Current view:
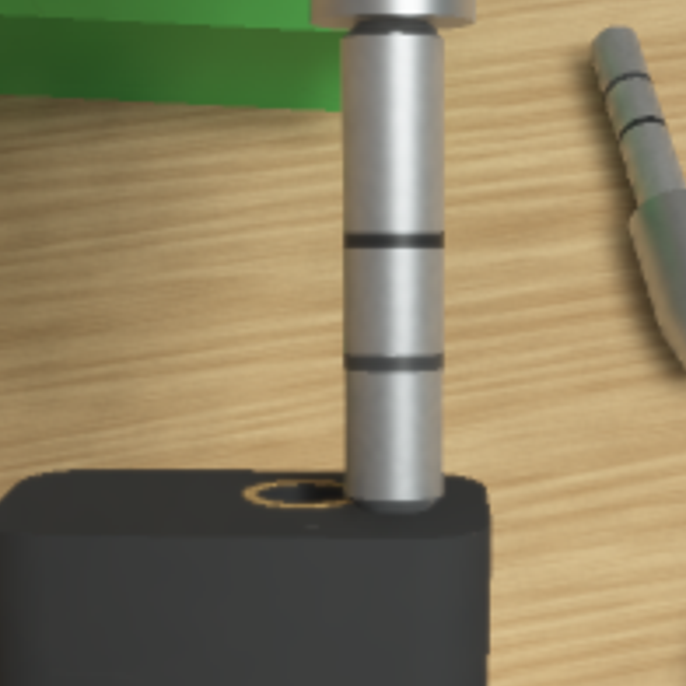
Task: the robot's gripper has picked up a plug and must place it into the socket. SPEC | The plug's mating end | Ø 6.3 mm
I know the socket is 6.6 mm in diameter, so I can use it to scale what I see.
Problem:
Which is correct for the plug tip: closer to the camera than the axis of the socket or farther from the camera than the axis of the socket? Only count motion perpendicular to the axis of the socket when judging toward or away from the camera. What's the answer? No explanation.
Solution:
closer

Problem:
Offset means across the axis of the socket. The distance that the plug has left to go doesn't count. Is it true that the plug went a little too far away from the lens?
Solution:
No
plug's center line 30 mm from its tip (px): (392, 23)
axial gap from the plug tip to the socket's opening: 0 mm
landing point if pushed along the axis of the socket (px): (394, 511)
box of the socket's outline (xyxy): [255, 483, 353, 504]
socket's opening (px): (304, 493)
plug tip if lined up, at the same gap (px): (304, 490)
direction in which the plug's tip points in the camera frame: [0.00, 0.98, 0.21]
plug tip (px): (394, 508)
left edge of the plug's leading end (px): (359, 508)
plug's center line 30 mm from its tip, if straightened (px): (397, 20)

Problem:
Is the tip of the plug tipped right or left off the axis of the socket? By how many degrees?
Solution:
0°

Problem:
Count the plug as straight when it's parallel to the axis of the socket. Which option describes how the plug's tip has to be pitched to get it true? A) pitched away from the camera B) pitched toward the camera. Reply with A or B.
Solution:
A

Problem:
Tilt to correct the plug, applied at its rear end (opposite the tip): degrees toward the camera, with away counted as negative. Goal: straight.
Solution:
4°

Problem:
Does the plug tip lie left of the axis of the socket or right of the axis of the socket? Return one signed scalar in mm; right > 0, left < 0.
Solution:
6

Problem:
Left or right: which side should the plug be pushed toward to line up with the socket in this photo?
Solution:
left
